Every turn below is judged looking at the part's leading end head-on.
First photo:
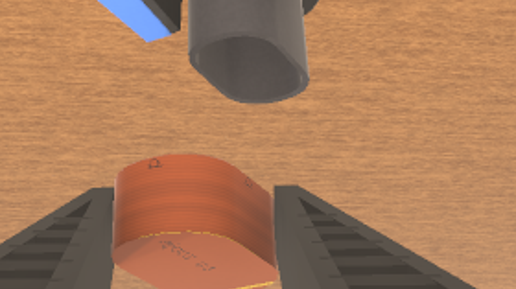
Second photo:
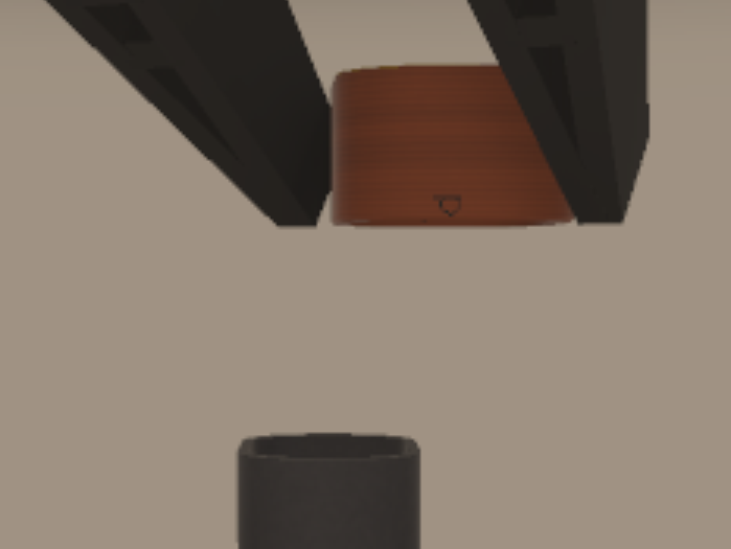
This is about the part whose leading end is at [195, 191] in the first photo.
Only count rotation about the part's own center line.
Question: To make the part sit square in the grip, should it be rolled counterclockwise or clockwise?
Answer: Counterclockwise
